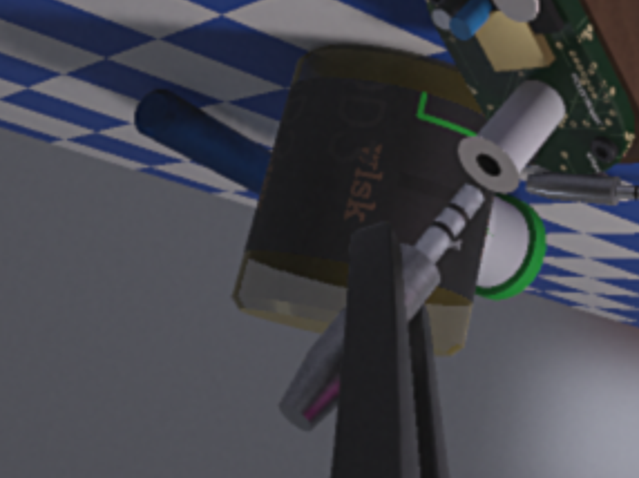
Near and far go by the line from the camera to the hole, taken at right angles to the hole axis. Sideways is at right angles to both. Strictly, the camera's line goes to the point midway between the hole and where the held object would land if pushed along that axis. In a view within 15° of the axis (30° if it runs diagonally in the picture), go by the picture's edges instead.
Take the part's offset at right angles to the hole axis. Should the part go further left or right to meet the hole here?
left
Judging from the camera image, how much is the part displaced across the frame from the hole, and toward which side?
0.9 mm toward the right
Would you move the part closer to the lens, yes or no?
No
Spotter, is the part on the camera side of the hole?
Yes
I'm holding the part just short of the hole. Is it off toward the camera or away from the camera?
It's off toward the camera.
